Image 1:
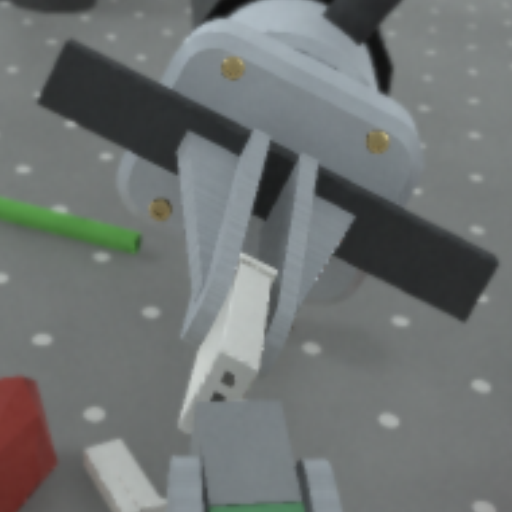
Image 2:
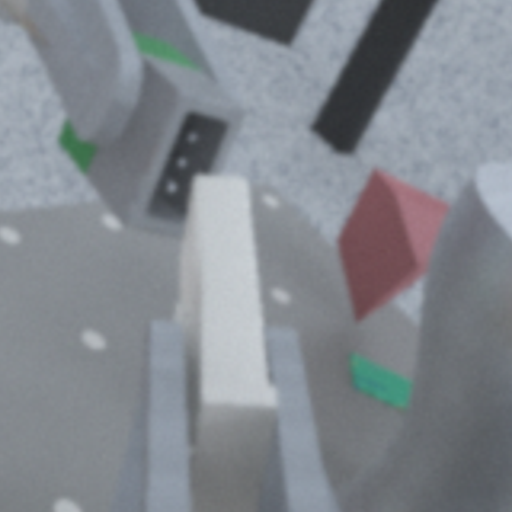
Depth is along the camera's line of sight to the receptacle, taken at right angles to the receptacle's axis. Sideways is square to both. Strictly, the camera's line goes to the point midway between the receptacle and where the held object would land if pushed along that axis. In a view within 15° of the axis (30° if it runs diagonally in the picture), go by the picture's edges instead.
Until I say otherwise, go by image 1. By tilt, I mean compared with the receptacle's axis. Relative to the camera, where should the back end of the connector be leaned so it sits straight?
Toward the camera
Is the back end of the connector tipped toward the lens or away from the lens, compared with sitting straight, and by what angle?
Away from the lens, 22°
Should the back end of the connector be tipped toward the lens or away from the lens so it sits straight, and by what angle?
Toward the lens, 22°
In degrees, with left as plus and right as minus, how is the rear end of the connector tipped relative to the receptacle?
-10°
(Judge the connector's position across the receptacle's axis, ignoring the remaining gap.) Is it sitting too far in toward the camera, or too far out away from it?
Too far out away from it
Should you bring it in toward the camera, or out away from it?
In toward the camera
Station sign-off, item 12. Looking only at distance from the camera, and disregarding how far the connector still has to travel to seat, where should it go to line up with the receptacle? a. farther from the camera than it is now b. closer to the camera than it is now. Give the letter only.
b
